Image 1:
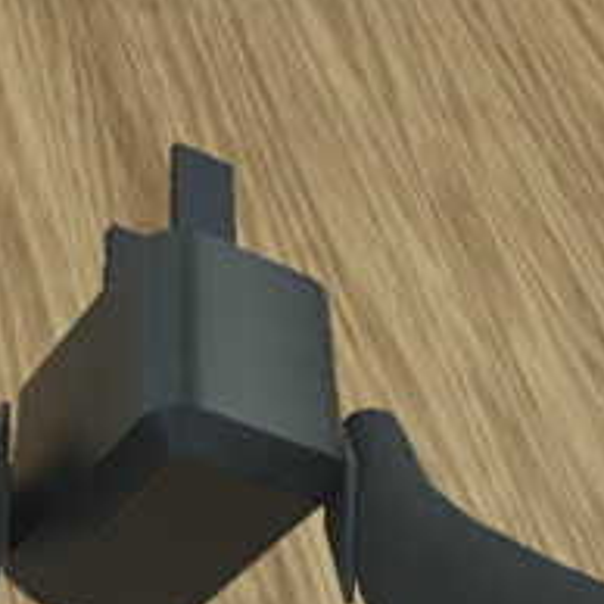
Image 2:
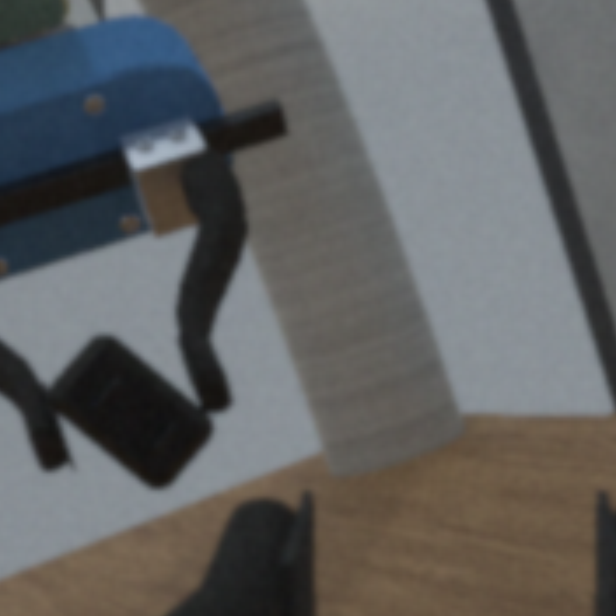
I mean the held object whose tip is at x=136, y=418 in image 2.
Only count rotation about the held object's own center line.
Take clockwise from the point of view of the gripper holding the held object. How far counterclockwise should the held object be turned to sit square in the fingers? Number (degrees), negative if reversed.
31
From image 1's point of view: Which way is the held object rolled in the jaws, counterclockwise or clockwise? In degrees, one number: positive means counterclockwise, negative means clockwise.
-31
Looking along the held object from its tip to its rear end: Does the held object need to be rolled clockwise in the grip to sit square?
yes
